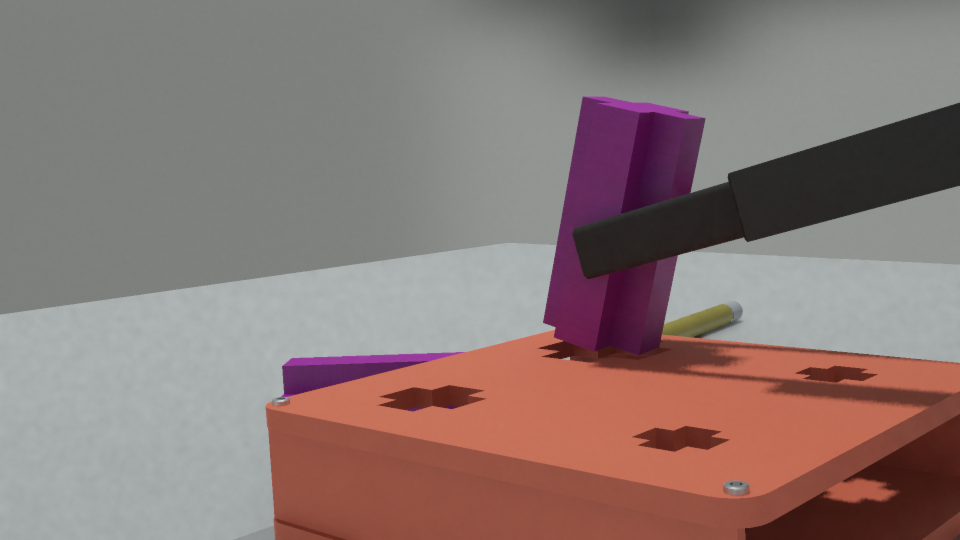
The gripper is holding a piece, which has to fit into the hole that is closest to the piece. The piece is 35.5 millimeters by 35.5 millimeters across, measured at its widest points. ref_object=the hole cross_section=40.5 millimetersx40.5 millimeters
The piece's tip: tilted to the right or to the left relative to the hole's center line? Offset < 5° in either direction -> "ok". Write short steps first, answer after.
Tip at (600, 334)
50 mm back along its center line: (628, 185)
If it were straight, that would be at (594, 181)
The difference has a component of 33.6 px to the right
At about 3.16 px/mm, that's 33.6 / 3.16 = 10.6 mm
Its tail end leans asin(10.6 / 50) = 12° that way, so its tip points to the left
Answer: Left
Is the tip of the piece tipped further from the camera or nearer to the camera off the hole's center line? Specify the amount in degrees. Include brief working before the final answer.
If it were straight, the piece would be seen about 80° from end-on
It's seen about 74° from end-on
Its tail end leans 80 - 74 = 6° nearer to the camera, so its tip points further from the camera
Answer: 6° further
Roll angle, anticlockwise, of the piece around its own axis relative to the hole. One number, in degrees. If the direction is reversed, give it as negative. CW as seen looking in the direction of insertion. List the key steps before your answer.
Across its tip, its midline runs from (554, 319) to (649, 351)
Matched to the hole, that would run from (558, 318) to (645, 352)
So it's rolled about 8° anticlockwise
Answer: 8
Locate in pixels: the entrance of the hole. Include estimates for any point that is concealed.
(603, 348)
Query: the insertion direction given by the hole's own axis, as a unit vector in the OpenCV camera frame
[0.05, 0.99, 0.11]
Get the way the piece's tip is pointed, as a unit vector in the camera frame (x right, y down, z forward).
[-0.15, 0.96, 0.24]
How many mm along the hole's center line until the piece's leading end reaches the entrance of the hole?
4.4 mm
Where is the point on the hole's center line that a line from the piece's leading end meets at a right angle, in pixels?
(603, 335)
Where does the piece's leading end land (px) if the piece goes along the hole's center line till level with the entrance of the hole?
(601, 348)
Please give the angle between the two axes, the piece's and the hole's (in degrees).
14
